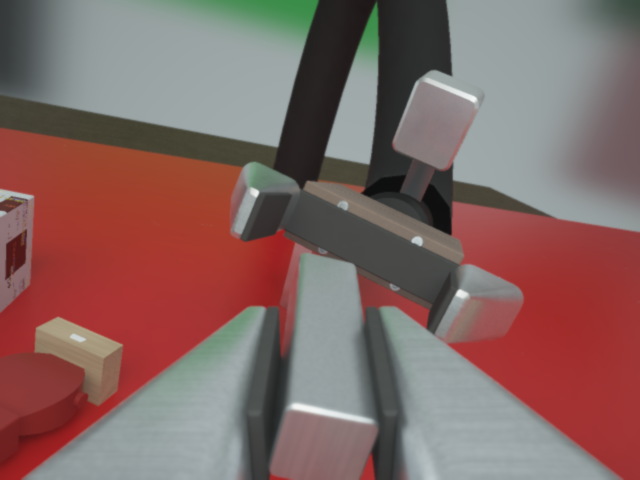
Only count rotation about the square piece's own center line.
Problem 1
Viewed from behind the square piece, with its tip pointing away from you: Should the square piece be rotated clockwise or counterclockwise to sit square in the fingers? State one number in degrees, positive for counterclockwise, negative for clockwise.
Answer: 15
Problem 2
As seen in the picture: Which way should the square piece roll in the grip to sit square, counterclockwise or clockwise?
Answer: counterclockwise
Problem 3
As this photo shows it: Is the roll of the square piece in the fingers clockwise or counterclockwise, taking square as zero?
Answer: clockwise
